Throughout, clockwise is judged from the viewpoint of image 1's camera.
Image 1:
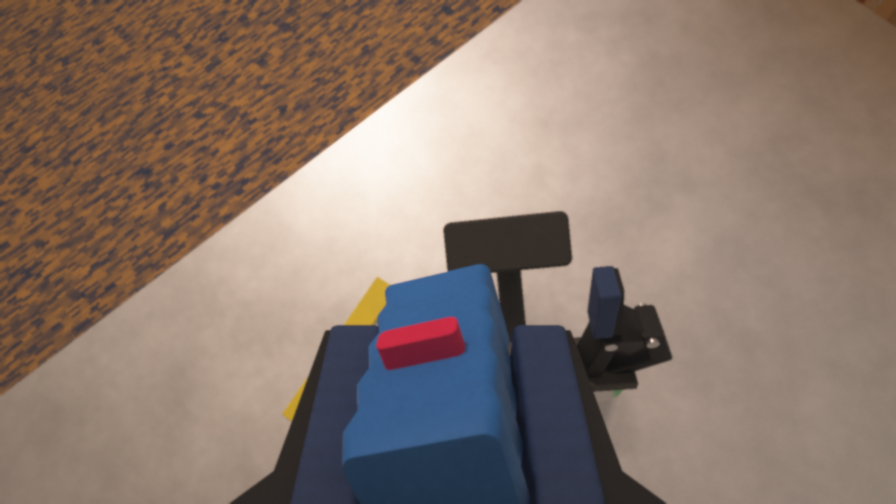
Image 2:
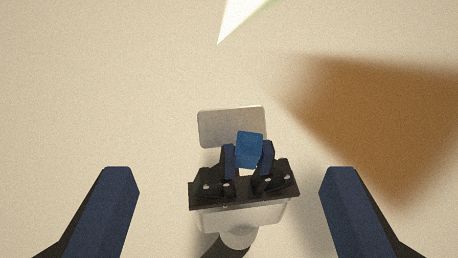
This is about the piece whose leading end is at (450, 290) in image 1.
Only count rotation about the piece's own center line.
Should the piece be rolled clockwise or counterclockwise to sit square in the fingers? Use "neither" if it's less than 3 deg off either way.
Clockwise
